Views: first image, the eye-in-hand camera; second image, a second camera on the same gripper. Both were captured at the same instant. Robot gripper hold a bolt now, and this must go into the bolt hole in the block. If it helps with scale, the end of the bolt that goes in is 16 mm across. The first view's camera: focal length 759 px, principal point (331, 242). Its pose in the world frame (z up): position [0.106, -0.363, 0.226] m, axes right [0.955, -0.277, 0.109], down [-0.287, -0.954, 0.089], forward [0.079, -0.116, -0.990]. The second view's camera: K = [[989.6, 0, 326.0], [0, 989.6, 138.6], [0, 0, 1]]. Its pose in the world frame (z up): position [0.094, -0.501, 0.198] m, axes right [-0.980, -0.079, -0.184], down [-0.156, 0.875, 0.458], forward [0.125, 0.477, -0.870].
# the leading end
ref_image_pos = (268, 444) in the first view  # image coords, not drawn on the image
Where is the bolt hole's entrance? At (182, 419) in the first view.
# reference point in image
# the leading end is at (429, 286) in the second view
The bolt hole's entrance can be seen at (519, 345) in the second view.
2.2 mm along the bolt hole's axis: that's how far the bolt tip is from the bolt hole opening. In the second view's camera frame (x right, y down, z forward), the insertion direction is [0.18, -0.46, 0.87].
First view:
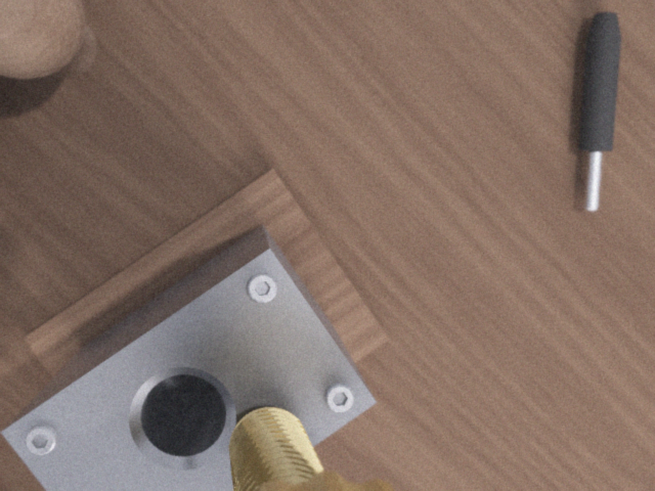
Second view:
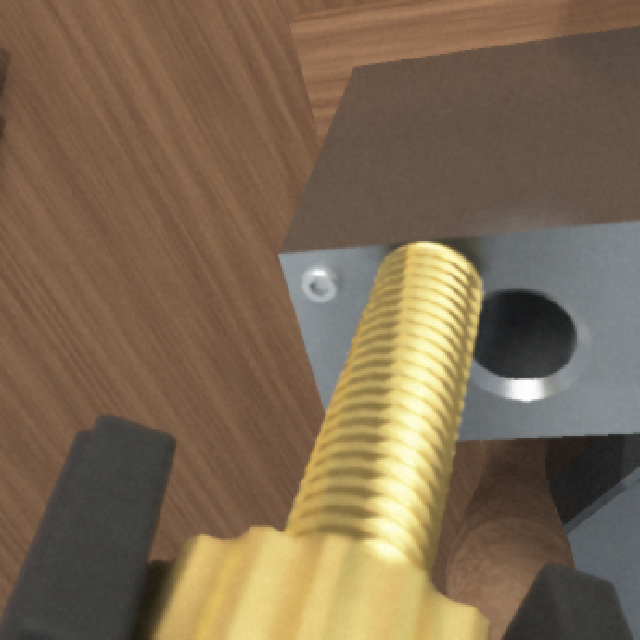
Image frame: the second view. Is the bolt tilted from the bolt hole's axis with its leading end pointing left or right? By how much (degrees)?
right, 4 degrees

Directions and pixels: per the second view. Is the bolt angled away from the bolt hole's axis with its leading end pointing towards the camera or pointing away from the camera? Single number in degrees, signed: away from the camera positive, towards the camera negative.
1

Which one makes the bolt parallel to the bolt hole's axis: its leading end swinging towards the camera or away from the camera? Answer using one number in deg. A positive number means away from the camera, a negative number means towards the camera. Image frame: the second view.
-1

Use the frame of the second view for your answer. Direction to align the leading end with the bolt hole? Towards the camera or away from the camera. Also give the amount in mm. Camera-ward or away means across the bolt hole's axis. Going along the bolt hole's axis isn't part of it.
away, 10.7 mm

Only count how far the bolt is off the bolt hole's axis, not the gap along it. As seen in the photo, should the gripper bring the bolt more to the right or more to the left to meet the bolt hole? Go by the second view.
It should bring it more to the right.

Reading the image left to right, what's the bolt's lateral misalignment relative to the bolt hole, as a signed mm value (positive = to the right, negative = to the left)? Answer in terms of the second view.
-13.8 mm

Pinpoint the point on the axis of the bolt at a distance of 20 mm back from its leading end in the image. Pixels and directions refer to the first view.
(278, 484)

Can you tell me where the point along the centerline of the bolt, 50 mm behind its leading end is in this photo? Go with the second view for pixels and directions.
(354, 564)

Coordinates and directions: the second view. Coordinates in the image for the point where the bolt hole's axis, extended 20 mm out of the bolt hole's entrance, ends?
(517, 442)

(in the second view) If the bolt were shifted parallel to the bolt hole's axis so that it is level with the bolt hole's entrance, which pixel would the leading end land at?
(431, 277)

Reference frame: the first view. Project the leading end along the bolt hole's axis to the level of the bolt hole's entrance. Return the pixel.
(267, 440)
